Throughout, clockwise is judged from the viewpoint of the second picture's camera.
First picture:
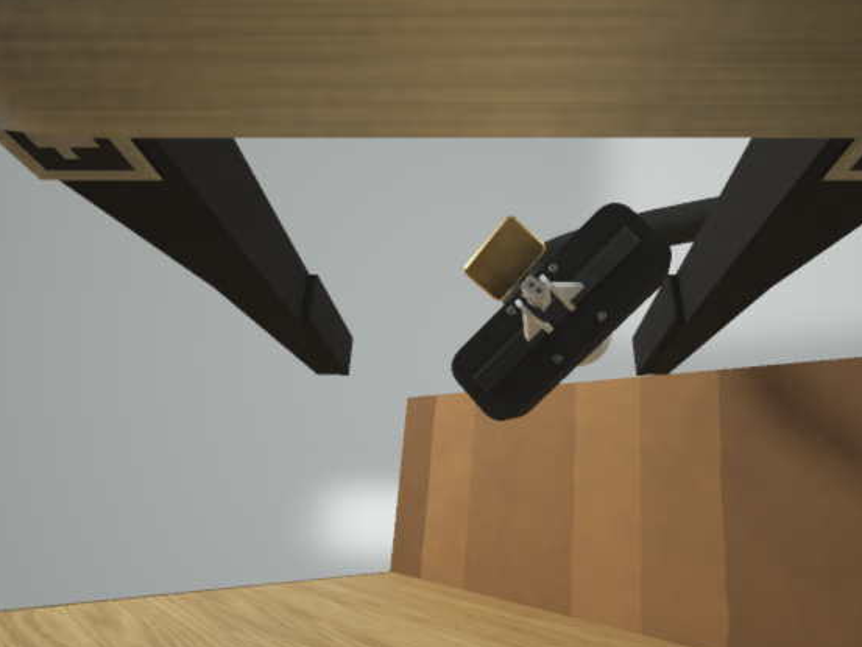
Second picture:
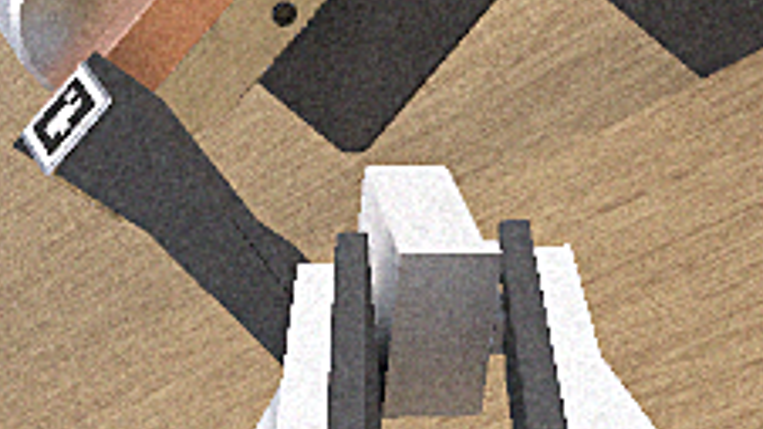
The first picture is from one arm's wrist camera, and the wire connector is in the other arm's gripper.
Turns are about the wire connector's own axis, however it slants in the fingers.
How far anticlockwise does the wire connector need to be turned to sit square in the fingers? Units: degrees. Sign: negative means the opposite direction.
10
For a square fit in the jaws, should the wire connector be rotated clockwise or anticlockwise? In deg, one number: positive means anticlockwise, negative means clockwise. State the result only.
10
